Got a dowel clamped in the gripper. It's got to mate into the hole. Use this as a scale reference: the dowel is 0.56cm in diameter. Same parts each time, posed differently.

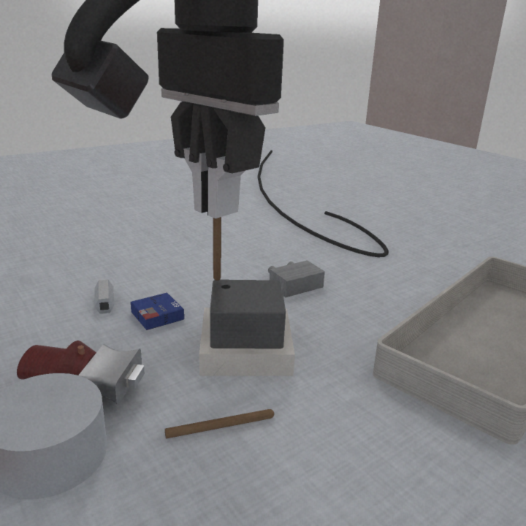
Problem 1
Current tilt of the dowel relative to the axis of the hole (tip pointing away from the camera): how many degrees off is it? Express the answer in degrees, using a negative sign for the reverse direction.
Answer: 0

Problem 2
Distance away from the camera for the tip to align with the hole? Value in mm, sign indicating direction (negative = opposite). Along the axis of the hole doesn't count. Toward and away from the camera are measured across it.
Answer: -7.4

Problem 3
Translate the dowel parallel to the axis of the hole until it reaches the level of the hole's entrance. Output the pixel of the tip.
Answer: (217, 281)

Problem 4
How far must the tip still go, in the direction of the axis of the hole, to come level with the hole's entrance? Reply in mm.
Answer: 1.1 mm

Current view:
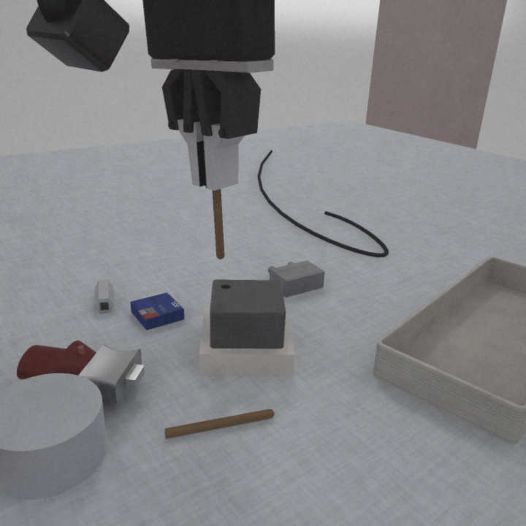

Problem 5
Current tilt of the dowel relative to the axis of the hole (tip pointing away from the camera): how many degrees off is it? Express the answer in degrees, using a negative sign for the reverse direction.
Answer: -1

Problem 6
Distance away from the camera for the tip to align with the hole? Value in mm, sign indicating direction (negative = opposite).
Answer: 2.5

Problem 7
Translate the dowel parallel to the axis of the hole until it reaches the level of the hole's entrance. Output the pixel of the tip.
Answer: (220, 288)

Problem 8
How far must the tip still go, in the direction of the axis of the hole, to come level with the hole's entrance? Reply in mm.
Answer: 22.1 mm
